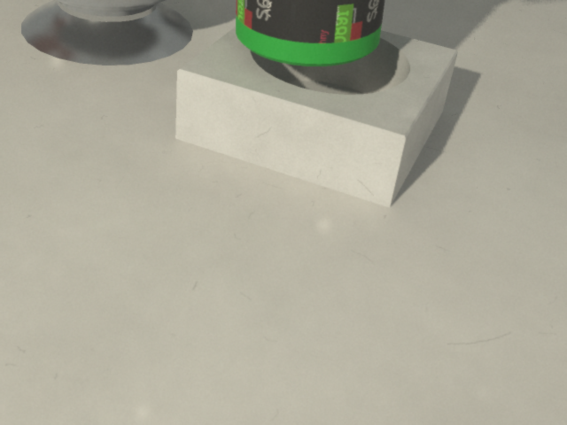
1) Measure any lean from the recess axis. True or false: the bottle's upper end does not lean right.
true

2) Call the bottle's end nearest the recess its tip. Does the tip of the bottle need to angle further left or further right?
Further left

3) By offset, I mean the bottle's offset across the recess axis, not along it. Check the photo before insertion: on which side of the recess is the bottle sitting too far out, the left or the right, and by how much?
The left, 10.7 mm

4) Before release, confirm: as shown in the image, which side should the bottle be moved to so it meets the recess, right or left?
Right

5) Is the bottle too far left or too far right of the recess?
left

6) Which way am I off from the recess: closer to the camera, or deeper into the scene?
Closer to the camera.
